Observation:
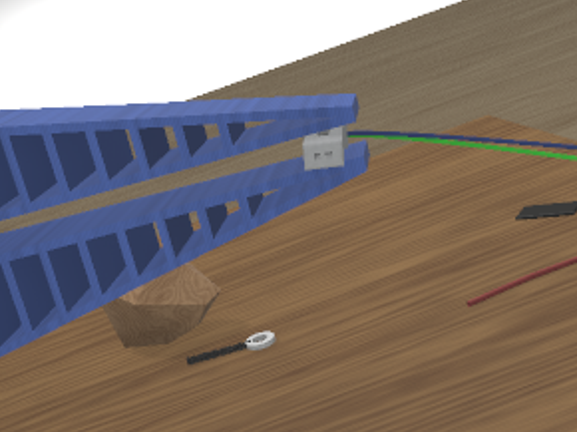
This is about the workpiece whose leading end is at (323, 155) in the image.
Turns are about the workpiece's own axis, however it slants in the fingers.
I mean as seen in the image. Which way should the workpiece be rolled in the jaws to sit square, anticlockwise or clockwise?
anticlockwise
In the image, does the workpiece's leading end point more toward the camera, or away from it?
toward
